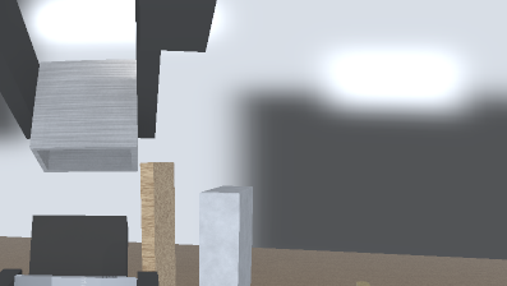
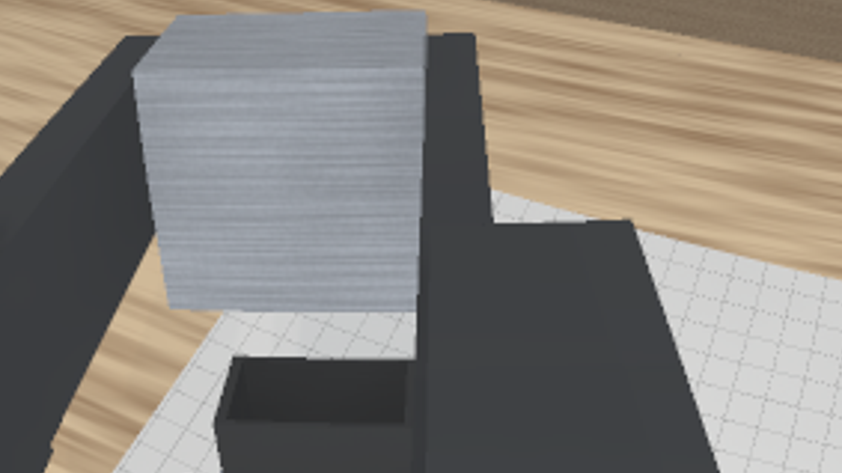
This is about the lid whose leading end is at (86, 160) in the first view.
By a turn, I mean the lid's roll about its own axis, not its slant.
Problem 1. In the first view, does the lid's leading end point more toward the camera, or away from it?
Toward
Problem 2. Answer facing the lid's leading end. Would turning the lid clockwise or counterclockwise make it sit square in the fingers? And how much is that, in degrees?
0°
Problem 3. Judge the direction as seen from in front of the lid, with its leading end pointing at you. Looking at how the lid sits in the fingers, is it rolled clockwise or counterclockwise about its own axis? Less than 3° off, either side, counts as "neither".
neither
